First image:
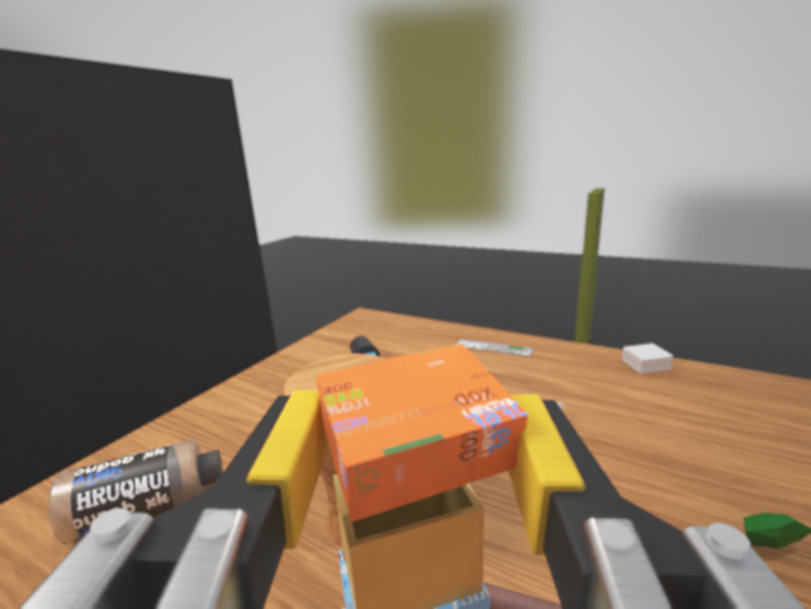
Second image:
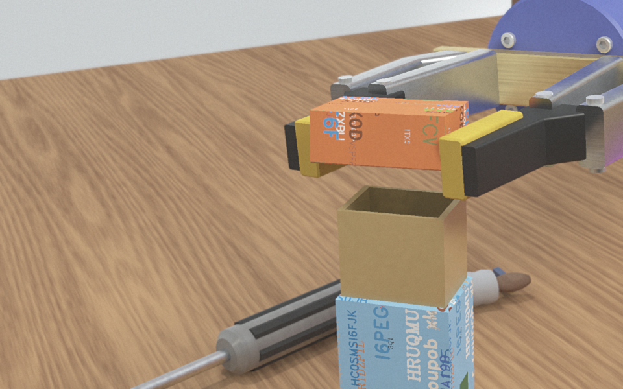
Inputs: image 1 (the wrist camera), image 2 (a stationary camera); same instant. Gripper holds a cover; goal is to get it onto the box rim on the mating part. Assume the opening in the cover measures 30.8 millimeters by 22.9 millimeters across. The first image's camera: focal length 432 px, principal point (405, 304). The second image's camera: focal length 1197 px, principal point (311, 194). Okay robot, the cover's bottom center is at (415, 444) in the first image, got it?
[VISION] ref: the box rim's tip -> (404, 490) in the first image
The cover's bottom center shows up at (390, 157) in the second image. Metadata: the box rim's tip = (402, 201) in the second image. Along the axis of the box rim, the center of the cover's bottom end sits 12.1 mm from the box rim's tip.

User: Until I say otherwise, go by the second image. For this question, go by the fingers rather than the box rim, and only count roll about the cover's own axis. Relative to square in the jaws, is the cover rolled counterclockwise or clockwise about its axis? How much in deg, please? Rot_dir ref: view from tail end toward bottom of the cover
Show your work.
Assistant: Across its bottom, its midline runs from (327, 153) to (456, 161)
Square in the fingers, that would run from (339, 149) to (445, 165)
So it's rolled about 22° counterclockwise
Answer: Counterclockwise, 22 degrees
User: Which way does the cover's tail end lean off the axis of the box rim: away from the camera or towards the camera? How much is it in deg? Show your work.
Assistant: If it were straight, the cover would be seen about 73° from end-on
It's seen about 79° from end-on
Its tail end leans 79 - 73 = 6° away from the camera, so its bottom points towards the camera
Answer: Away, 6 degrees
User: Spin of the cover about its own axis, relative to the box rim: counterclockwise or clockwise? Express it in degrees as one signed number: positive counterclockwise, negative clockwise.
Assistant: 3
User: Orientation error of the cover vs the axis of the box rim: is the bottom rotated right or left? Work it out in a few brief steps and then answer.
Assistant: Bottom at (390, 157)
10 mm back along its center line: (390, 120)
If it were straight, that would be at (389, 121)
The difference has a component of 1.5 px right
At about 3.81 px/mm, that's 1.5 / 3.81 = 0.4 mm
Its tail end leans asin(0.4 / 10) = 2° that way, so its bottom points left
Answer: Left
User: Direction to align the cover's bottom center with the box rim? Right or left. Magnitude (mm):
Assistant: Right, 2.7 mm
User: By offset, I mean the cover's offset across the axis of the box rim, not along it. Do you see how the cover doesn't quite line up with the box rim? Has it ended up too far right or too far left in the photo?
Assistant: It's ended up too far left.
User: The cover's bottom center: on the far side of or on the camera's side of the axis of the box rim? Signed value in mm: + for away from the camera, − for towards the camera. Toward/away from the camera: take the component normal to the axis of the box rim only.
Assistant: 1.4
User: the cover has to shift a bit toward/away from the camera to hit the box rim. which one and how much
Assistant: toward, 1.4 mm
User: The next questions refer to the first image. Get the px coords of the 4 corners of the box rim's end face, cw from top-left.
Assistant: (333, 475), (446, 447), (484, 508), (348, 547)
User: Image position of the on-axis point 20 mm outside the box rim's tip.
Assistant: (399, 415)
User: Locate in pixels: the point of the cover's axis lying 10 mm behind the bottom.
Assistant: (414, 408)
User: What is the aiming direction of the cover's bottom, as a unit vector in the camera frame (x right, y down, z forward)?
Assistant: [0.01, 0.90, 0.44]
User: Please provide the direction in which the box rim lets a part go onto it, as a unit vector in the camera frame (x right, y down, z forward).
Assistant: [0.05, 0.94, 0.33]
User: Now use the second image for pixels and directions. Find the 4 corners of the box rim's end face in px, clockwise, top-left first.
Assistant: (336, 210), (364, 185), (466, 193), (443, 220)
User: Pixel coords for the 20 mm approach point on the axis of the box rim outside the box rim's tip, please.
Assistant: (399, 130)
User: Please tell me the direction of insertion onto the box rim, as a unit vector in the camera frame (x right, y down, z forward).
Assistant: [0.05, 0.94, 0.33]
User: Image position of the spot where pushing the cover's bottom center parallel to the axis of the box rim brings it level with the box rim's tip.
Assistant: (392, 200)
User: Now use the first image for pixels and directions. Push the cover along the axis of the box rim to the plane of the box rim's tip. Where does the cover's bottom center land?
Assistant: (417, 488)
